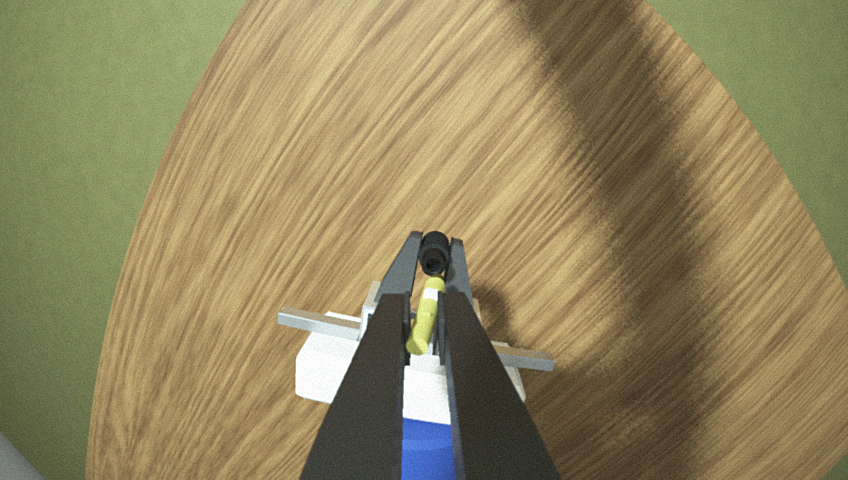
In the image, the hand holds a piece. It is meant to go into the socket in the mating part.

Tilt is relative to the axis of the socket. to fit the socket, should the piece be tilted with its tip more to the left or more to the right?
left
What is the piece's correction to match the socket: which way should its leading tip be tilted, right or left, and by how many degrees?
Left, 6 degrees
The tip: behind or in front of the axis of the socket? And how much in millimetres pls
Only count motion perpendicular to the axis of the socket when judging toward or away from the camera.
behind, 2.9 mm
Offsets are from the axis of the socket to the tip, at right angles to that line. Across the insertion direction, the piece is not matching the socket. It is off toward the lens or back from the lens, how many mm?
Back from the lens, 2.9 mm.
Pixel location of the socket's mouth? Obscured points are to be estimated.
x=433, y=265
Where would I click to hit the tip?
x=437, y=279
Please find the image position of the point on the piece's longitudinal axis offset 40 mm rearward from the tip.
x=419, y=338
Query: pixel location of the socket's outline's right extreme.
x=440, y=266
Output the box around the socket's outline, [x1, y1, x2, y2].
[425, 259, 440, 272]
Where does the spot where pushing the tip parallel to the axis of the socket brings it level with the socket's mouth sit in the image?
x=437, y=273
